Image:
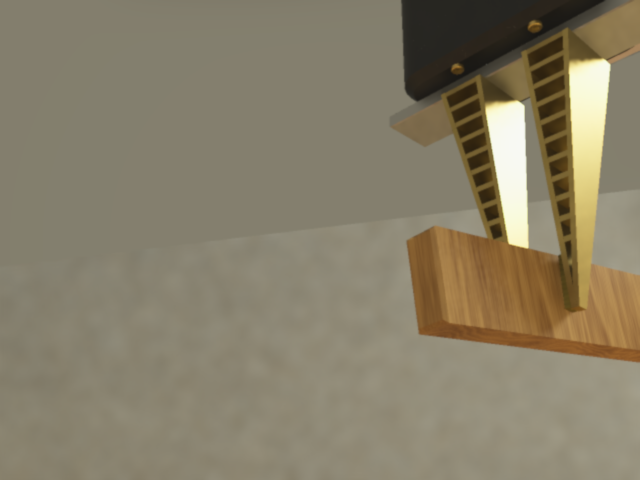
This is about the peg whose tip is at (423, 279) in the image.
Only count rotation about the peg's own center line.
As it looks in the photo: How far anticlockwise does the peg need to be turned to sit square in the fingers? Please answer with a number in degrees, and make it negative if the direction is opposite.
-2
